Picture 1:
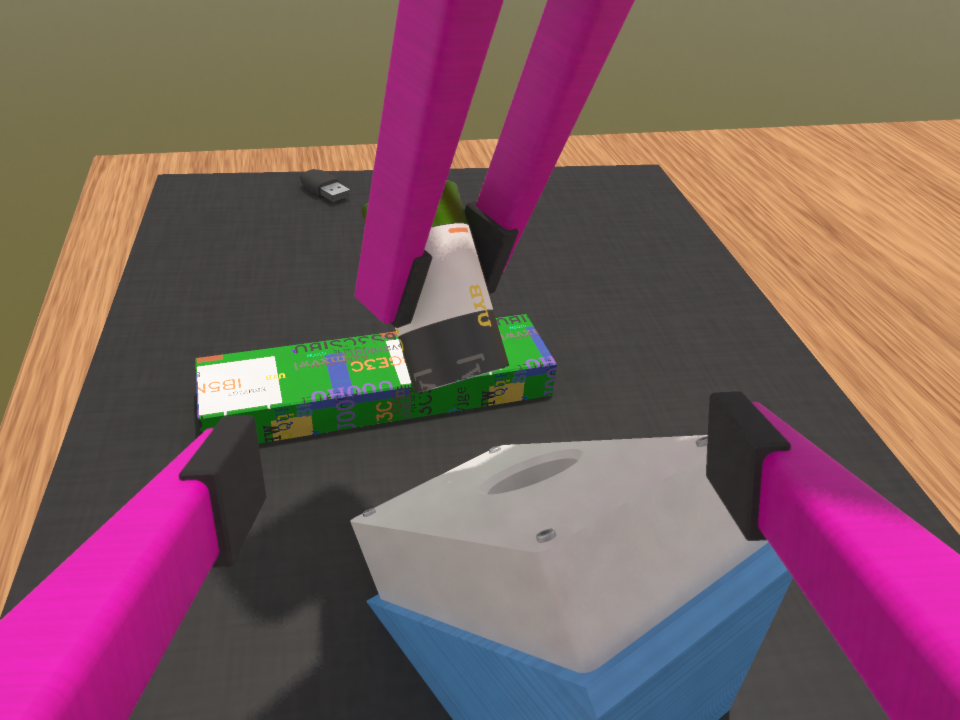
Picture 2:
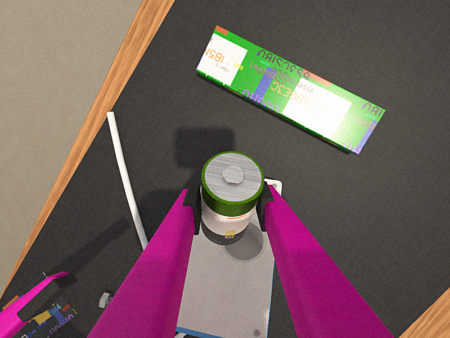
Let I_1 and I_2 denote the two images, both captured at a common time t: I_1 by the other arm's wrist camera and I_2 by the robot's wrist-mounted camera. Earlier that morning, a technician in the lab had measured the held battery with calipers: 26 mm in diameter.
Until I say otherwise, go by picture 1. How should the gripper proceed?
Tilt the held battery's tail end 4 deg left and 5 deg towards the camera, pivoting on its tip. Shift the held battery 8.6 mm right and 8.4 mm away from the camera. Then slide it straight in.
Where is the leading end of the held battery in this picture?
(462, 380)
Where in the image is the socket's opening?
(530, 471)
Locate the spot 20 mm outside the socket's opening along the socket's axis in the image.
(505, 403)
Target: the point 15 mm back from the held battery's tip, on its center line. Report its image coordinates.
(446, 325)
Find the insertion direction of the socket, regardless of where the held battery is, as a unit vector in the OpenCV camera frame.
[0.35, 0.93, 0.07]
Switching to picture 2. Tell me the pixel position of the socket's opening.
(243, 238)
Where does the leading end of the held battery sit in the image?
(223, 222)
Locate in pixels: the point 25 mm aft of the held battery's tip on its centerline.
(227, 203)
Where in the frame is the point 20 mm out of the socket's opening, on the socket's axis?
(244, 228)
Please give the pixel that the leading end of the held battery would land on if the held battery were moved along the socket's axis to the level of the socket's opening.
(225, 239)
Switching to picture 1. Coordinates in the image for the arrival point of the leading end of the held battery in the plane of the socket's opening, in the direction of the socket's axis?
(503, 488)
